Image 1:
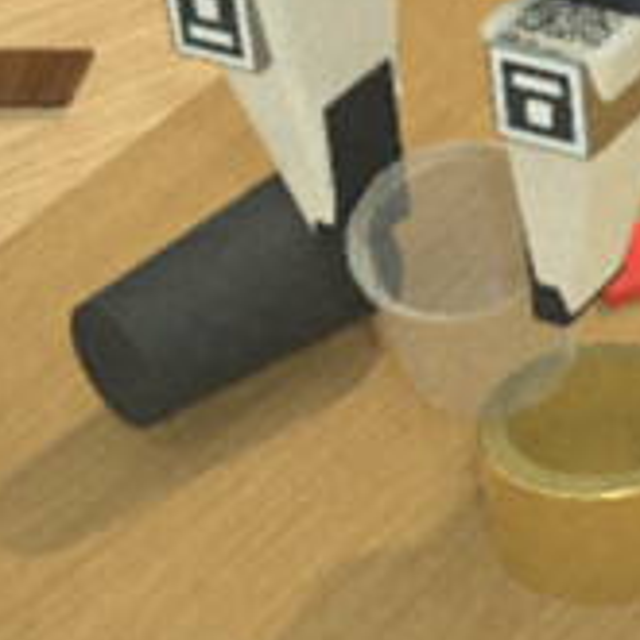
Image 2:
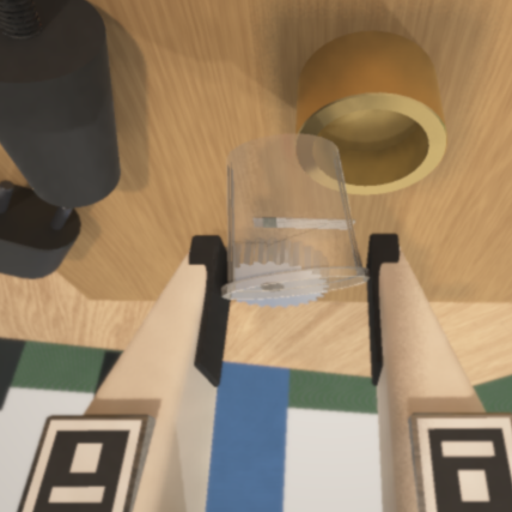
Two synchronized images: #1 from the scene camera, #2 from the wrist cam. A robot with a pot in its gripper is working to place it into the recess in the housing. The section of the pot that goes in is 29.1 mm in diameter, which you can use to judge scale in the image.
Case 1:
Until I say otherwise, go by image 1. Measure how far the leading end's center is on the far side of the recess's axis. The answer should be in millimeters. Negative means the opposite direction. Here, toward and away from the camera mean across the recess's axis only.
16.7
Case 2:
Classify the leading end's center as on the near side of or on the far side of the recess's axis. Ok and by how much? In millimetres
far side, 16.7 mm
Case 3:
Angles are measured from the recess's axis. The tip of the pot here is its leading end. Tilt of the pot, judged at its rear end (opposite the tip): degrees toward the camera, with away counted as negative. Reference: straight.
18.6°
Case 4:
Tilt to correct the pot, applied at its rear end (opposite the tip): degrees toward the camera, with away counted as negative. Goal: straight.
-18.6°
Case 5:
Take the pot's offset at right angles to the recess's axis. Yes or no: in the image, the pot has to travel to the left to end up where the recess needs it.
No
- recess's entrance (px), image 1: (600, 415)
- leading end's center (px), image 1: (492, 345)
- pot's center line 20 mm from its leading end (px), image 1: (472, 278)
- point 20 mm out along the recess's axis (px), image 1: (590, 319)
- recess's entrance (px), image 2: (370, 151)
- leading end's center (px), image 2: (283, 158)
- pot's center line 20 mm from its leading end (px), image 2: (291, 232)
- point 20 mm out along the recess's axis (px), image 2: (374, 213)
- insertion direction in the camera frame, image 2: [0.00, -0.85, 0.52]
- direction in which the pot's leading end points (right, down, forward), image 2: [-0.13, -0.96, 0.23]
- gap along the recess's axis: 4.9 mm
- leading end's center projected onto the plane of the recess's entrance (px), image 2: (284, 144)
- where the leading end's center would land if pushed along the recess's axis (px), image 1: (495, 368)
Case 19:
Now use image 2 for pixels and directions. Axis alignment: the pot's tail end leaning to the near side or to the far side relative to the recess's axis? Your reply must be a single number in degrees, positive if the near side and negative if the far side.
-17.7
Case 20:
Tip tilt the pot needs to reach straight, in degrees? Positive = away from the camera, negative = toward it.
+17.7°
